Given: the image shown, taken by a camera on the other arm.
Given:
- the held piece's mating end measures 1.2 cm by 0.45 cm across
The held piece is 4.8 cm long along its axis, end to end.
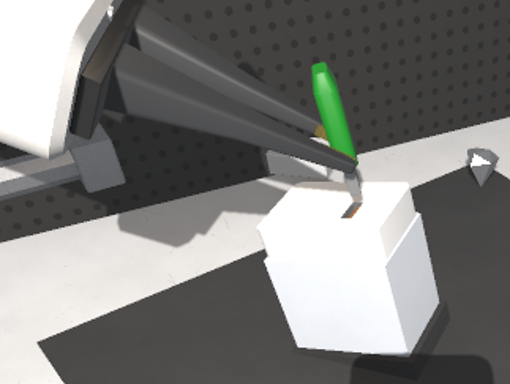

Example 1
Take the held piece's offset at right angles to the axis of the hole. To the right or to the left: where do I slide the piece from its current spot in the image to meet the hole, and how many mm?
To the left, 4 mm
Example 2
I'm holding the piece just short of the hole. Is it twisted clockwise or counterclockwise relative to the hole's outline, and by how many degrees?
Counterclockwise, 28 degrees.
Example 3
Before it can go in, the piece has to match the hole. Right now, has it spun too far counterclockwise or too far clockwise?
counterclockwise
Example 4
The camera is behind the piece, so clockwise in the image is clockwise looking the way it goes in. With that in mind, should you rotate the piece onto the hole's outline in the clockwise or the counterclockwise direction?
Rotate it in the clockwise direction.
